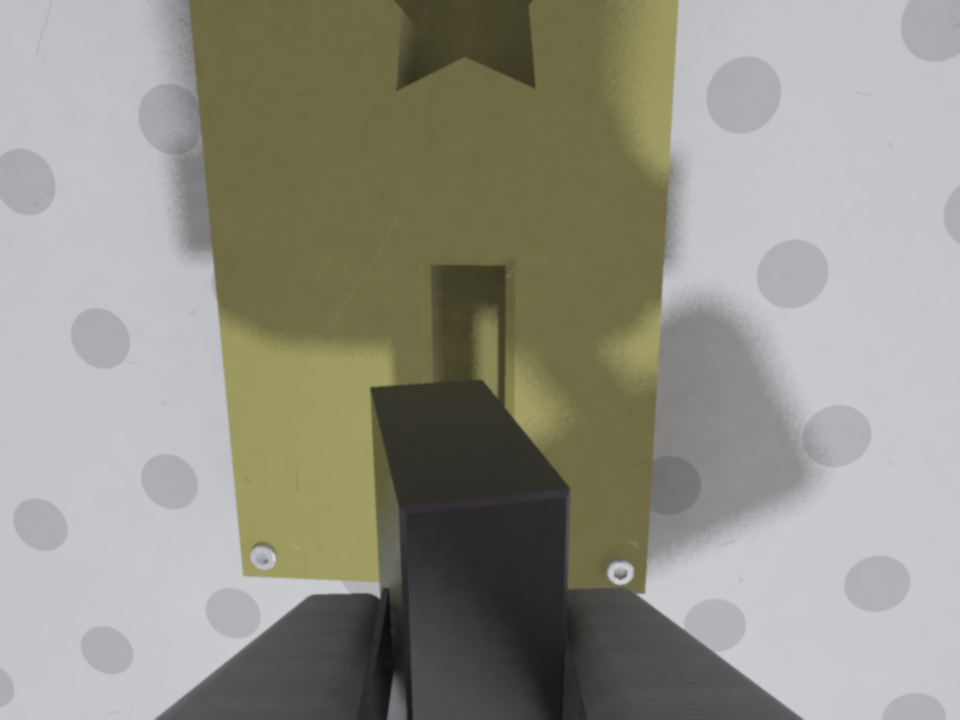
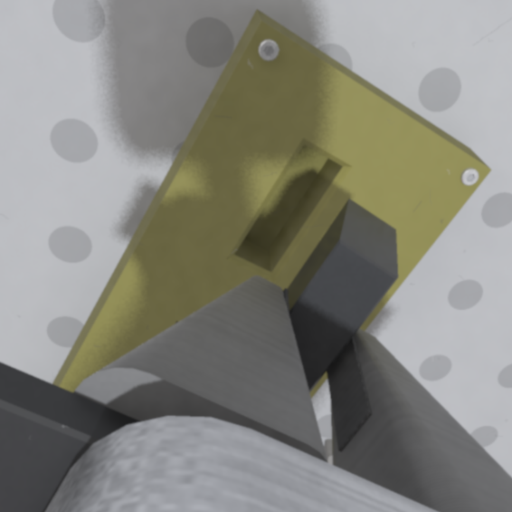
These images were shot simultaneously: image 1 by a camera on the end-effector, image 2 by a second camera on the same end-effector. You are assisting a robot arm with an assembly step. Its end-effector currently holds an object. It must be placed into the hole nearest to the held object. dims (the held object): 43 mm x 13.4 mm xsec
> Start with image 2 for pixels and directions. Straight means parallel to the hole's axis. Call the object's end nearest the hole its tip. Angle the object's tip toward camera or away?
toward

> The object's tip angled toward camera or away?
away

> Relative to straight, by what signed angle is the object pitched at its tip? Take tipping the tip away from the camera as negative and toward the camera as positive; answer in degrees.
-13°

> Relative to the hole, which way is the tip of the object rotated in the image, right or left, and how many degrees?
Right, 11 degrees

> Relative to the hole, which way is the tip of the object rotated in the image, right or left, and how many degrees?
Right, 11 degrees

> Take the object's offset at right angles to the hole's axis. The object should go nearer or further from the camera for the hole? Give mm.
Further, 6 mm.

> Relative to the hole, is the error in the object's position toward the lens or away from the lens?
Toward the lens

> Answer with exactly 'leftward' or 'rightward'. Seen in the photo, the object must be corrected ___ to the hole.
leftward
